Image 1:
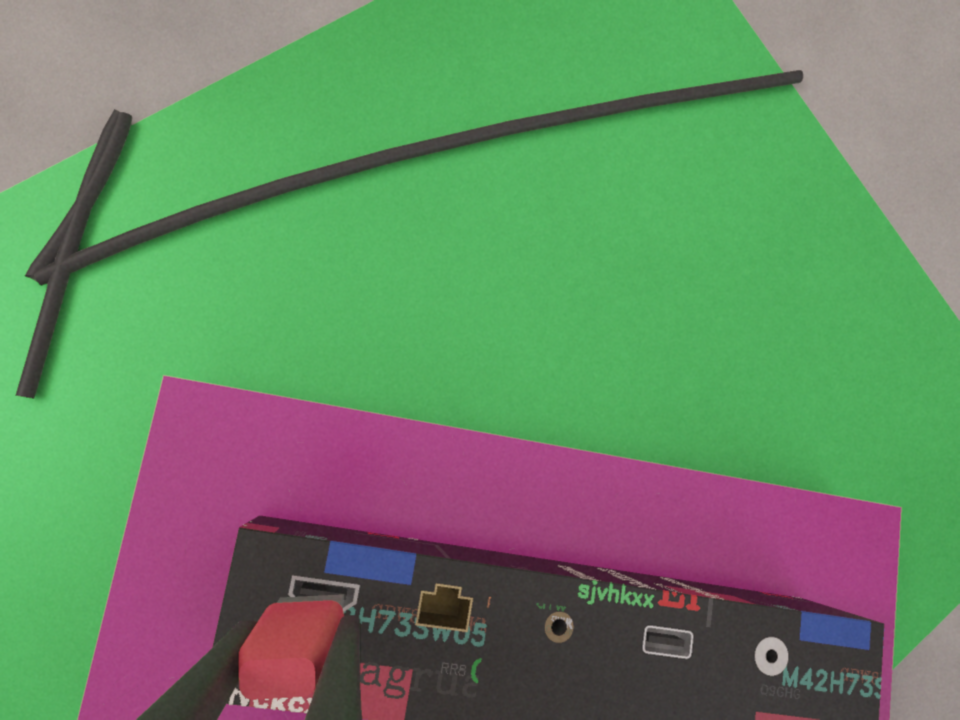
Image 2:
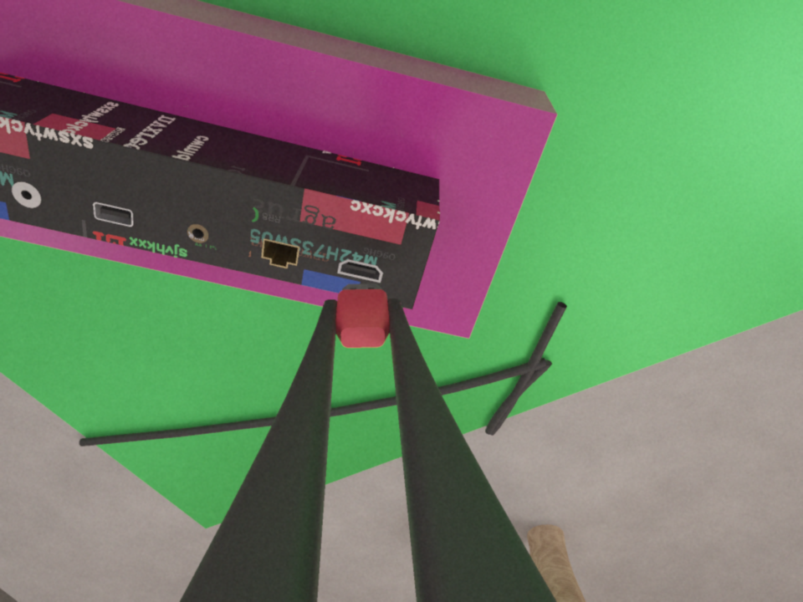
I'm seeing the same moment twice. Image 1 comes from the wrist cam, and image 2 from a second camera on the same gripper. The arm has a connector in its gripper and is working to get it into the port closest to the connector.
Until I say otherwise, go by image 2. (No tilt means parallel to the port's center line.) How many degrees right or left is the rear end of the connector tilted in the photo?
5.0° right.
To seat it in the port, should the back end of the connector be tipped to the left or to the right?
left
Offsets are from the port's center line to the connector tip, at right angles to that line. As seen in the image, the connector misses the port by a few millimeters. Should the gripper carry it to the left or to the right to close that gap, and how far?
To the left, 2 mm
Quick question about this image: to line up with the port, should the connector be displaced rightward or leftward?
It should be displaced leftward.
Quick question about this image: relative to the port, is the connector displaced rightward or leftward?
It's displaced rightward.
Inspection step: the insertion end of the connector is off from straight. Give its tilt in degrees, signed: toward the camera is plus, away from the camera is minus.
-10.0°
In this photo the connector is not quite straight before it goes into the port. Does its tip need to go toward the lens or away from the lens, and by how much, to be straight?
Toward the lens, 10.0°
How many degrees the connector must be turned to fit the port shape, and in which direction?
12.1° clockwise
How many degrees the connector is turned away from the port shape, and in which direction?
12.1° counterclockwise
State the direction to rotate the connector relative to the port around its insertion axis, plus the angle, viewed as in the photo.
clockwise, 12.1°
